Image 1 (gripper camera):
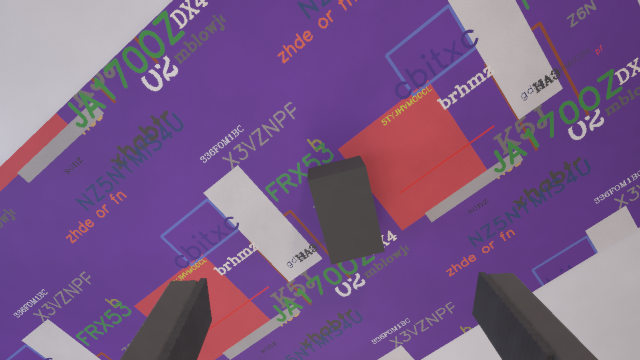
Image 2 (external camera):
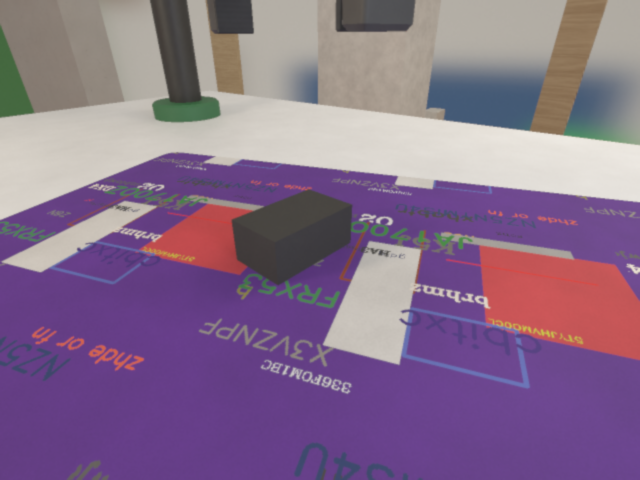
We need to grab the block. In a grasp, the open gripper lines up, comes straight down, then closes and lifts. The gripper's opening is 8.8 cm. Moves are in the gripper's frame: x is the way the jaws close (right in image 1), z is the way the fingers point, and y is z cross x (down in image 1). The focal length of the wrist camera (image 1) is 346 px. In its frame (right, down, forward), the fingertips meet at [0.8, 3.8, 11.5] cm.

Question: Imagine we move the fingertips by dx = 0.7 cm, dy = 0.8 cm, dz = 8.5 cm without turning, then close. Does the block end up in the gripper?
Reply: Yes.

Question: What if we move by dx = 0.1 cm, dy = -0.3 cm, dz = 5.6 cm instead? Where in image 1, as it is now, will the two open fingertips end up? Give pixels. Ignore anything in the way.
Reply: [243, 219] and [425, 215]

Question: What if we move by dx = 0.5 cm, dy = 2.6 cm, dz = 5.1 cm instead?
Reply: [253, 277] and [431, 273]
